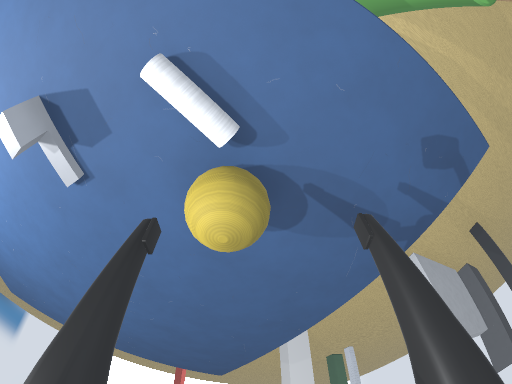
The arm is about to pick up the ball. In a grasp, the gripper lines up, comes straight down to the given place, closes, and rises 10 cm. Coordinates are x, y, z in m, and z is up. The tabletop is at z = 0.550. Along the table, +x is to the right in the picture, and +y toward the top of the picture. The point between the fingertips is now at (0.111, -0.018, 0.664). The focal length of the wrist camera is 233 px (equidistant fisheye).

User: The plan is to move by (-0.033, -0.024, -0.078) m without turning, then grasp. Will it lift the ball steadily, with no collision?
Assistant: No

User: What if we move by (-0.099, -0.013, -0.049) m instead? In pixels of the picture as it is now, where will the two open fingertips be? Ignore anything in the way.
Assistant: (75, 190) and (173, 187)
